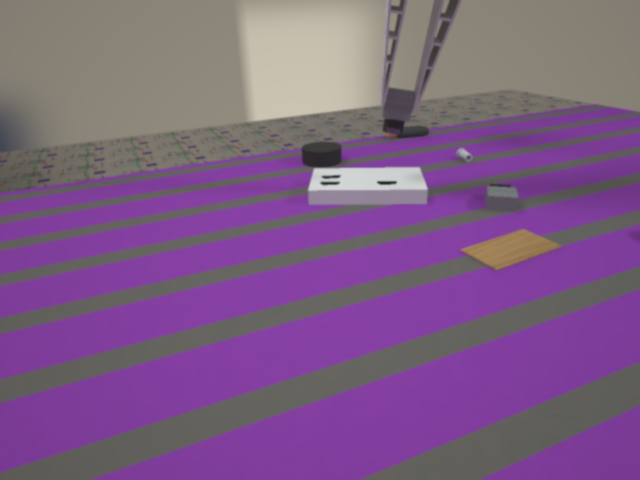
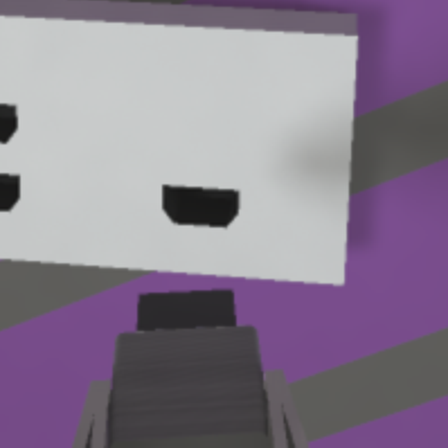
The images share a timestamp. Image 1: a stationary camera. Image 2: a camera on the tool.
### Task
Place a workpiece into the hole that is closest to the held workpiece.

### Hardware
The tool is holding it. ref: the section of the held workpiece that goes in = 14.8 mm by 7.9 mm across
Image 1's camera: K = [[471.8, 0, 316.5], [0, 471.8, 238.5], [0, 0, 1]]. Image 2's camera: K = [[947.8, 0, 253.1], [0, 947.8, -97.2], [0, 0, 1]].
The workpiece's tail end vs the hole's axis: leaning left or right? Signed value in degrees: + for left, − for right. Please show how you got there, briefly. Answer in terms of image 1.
Tip at x=392, y=132
30 mm back along its center line: x=400, y=91
If it were straight, that would be at x=393, y=90
The difference has a component of 7.1 px right
At about 1.42 px/mm, that's 7.1 / 1.42 = 5.0 mm
Its tail end leans asin(5.0 / 30) = 10° that way, so its tip points left
So: -10
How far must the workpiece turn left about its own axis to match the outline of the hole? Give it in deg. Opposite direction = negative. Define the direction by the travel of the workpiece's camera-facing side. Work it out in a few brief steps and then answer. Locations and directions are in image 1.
Across its tip, its midline runs from x=382, y=131 to x=402, y=133
Matched to the hole, that would run from x=382, y=131 to x=402, y=134
So it's rolled about 1° right
So: 1
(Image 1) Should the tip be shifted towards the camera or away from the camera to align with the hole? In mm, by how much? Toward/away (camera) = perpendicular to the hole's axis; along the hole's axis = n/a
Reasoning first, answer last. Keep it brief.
Image 1: tip at x=392, y=132, hole at x=387, y=182
Image 2: tip at x=186, y=312, hole at x=200, y=206
Let g be the gap along the axis, d the offset away from image 1's camera, and s the offset to the right in image 1
s ≈ 2.8 mm
In image 1 it looks 37.2 mm out along the axis: 0.94 g + 0.34 d = 37.2
In image 2 it looks 15.8 mm out along the axis: 0.54 g - 0.83 d - 0.12 s = 15.8
Solving: g = 37.7 mm, d = 5.1 mm
So: 5.1 mm towards
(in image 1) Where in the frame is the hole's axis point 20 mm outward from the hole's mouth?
x=387, y=157
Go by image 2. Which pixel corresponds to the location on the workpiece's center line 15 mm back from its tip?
x=187, y=381
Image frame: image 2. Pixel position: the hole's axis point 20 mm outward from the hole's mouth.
x=184, y=269
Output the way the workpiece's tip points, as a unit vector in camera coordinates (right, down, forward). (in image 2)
[-0.08, -0.24, 0.97]
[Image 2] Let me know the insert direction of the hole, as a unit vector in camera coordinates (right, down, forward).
[0.09, -0.24, 0.97]
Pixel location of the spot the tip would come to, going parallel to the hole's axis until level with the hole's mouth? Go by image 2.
x=216, y=185
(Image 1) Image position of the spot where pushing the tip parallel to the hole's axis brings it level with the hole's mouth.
x=390, y=180
